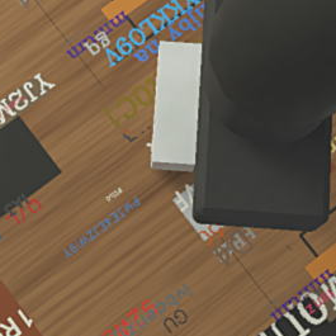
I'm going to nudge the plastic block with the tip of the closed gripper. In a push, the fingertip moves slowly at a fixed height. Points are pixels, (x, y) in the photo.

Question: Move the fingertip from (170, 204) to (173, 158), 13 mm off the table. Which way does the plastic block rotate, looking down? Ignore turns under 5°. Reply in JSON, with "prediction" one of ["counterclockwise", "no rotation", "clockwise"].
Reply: {"prediction": "no rotation"}
